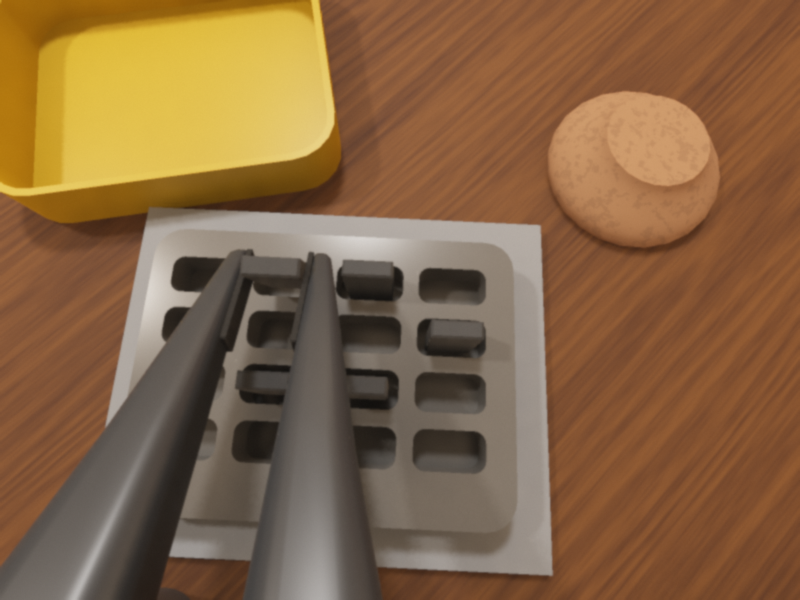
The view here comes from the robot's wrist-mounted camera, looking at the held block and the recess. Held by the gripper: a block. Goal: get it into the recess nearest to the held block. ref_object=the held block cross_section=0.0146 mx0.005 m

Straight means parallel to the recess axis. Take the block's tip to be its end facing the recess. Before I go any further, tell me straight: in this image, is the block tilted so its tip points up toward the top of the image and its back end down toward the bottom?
Yes
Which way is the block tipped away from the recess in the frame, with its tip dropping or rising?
rising
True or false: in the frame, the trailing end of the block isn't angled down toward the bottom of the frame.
False
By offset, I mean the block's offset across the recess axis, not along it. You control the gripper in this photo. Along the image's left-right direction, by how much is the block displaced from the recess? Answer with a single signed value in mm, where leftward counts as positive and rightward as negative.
-3.7 mm
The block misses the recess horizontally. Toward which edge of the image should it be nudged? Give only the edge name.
left
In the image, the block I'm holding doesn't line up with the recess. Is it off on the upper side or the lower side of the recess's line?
lower
